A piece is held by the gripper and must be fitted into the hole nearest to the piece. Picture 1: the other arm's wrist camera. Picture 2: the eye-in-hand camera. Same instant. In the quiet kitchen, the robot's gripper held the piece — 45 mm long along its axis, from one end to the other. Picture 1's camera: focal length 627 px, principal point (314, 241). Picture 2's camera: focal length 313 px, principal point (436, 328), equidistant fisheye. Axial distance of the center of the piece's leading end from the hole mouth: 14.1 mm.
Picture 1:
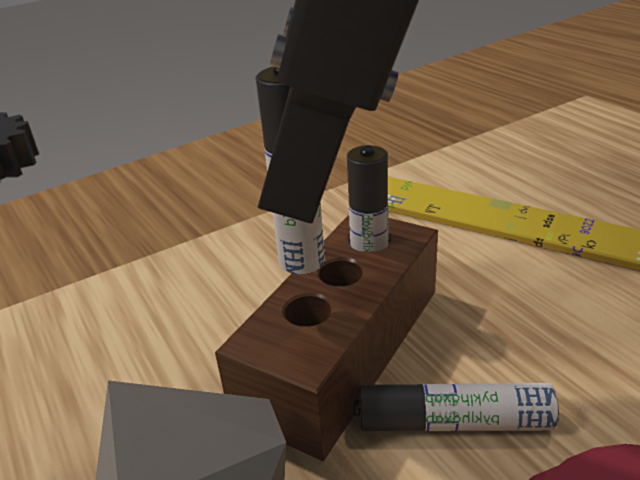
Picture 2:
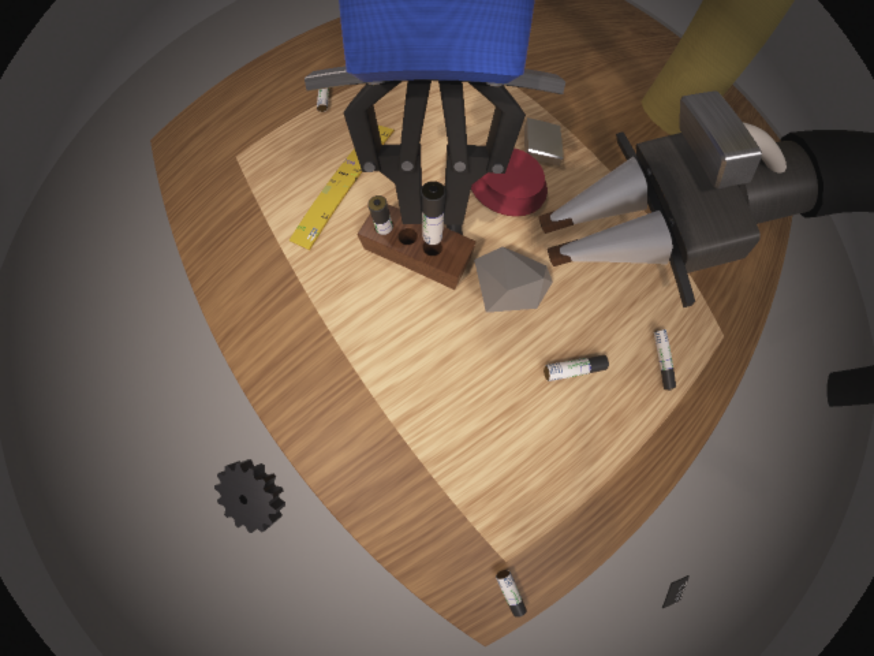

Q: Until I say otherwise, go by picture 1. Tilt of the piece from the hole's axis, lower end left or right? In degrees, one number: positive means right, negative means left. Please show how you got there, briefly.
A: Lower end at (302, 261)
30 mm back along its center line: (289, 141)
If it were straight, that would be at (290, 141)
The difference has a component of 0.2 px left
At about 4.98 px/mm, that's 0.2 / 4.98 = 0.0 mm
Its top leans asin(0.0 / 30) = 0° that way
Answer: 0
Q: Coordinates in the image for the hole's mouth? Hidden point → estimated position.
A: (307, 309)
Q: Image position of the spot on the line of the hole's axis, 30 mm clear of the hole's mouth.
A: (297, 201)
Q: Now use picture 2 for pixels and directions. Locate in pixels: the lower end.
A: (432, 236)
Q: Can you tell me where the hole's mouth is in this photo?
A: (432, 246)
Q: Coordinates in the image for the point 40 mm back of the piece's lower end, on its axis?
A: (433, 195)
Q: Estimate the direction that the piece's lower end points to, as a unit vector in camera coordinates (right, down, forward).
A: [-0.02, 0.17, 0.98]
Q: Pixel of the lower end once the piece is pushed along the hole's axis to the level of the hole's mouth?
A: (432, 247)
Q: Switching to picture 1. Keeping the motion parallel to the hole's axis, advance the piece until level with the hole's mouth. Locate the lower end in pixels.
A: (306, 308)
